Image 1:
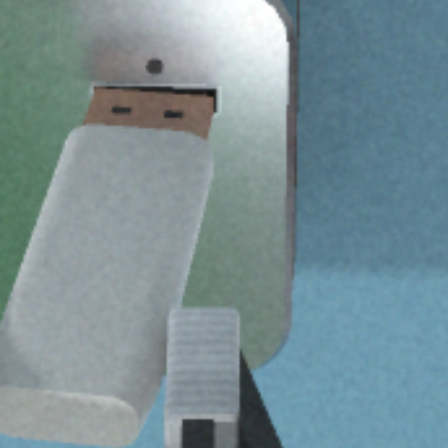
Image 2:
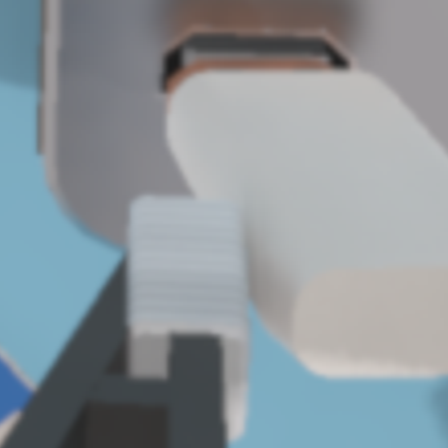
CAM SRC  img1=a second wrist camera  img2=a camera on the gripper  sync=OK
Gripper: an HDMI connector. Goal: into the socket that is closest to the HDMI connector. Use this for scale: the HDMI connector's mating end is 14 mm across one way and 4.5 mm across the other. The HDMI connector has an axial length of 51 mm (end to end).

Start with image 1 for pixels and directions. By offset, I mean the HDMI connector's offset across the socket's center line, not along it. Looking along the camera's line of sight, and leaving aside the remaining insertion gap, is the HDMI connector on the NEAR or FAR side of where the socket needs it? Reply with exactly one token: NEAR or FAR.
NEAR

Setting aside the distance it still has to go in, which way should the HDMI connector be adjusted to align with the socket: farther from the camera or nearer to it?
Farther

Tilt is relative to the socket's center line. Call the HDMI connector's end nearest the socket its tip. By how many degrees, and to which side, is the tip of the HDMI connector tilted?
6° to the right

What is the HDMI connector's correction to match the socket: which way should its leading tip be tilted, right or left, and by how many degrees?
Left, 6 degrees

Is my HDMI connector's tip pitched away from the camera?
No.

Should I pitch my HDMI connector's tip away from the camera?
Yes.
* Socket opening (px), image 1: (156, 105)
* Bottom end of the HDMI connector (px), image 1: (155, 106)
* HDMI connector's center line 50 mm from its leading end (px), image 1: (62, 413)
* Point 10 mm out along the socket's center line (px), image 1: (150, 150)
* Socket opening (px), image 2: (256, 65)
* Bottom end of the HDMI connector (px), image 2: (256, 85)
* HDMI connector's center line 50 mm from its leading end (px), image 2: (417, 318)
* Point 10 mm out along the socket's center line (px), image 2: (265, 112)
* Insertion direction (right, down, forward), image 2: [0.02, -0.37, 0.93]
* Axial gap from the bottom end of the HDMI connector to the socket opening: 1.8 mm
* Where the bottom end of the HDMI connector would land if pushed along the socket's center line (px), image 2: (255, 77)
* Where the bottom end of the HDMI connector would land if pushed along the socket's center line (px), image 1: (156, 98)

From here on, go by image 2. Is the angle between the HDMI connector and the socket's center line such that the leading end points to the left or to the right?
Left
